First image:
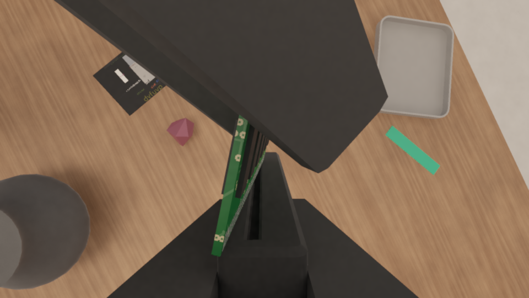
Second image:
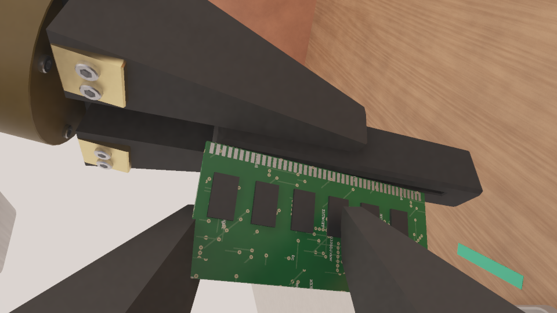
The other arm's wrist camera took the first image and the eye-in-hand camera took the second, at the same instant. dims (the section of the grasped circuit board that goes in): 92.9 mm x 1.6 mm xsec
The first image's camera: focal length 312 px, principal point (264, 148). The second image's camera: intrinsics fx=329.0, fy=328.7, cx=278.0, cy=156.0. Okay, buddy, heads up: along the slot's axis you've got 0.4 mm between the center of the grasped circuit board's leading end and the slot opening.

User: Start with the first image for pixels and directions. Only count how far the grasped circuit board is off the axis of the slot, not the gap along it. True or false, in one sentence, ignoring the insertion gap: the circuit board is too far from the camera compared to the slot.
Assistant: False, it is not too far from the camera.

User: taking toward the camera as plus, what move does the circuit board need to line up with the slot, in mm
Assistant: -8.9 mm

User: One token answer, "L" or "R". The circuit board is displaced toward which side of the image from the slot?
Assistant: L

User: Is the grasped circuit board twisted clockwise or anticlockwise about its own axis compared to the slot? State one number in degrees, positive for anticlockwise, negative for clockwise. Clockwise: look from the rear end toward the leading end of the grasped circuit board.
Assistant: -5

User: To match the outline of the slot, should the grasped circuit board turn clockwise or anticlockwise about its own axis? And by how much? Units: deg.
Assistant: anticlockwise, 5°

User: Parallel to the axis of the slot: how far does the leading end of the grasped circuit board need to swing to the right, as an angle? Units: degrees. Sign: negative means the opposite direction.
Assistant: +12

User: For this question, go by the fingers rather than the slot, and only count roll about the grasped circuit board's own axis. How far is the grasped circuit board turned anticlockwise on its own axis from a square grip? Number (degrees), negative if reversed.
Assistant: -24

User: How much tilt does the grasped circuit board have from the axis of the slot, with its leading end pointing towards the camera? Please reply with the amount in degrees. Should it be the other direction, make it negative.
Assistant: -1

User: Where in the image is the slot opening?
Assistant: (256, 180)

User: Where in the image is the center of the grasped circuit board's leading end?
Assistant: (249, 186)

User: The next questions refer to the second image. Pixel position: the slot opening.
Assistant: (347, 176)

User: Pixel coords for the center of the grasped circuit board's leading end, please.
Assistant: (329, 170)

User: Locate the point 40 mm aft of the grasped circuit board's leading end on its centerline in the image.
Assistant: (324, 285)

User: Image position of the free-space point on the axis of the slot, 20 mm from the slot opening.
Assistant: (353, 226)

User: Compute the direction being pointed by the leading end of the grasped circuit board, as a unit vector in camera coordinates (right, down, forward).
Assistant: [0.09, -0.94, 0.34]

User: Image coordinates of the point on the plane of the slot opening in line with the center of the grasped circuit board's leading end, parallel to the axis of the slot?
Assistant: (329, 169)

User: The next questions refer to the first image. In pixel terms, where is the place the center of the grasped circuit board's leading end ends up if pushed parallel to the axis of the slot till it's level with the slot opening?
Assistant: (249, 187)

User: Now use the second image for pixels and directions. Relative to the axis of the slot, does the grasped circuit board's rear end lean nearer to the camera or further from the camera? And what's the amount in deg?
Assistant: further, 10°

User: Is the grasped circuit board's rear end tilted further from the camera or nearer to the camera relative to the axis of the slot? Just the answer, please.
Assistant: further

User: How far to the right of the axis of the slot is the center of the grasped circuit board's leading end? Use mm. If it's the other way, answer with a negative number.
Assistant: -6.5

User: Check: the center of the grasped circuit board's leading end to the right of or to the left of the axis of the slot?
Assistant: left
